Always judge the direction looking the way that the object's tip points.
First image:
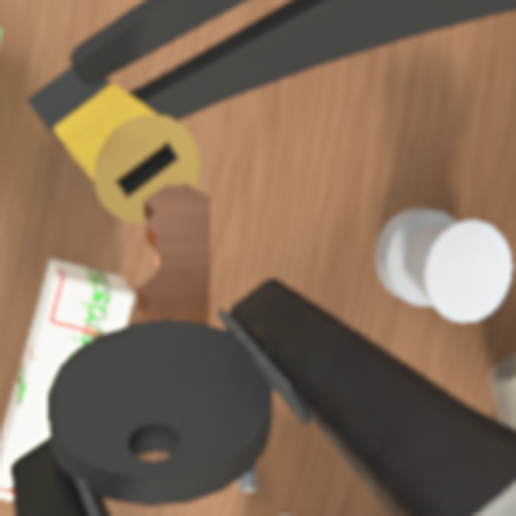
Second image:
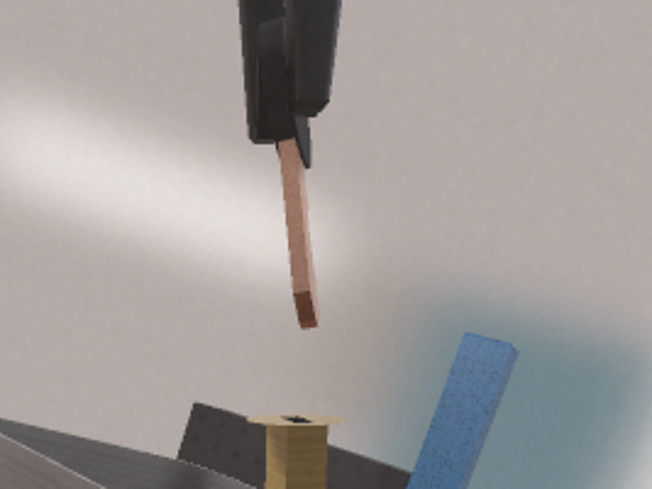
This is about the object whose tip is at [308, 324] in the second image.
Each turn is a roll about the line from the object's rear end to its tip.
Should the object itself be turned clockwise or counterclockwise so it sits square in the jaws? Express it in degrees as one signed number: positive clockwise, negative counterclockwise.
-26
